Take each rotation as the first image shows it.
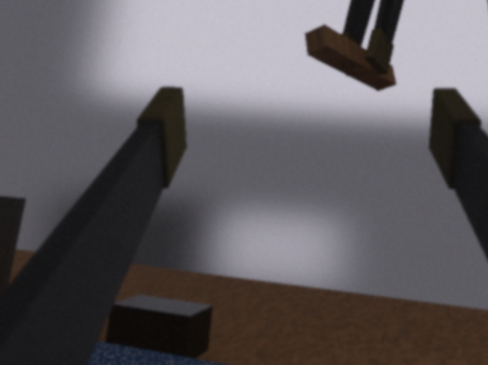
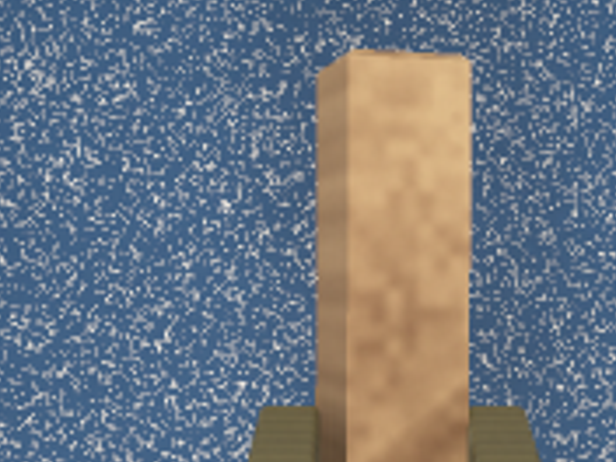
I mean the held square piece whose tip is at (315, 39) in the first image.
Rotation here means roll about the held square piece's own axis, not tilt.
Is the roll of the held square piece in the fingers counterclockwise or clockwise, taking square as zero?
Counterclockwise
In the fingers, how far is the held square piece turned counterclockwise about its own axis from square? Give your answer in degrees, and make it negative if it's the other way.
+16
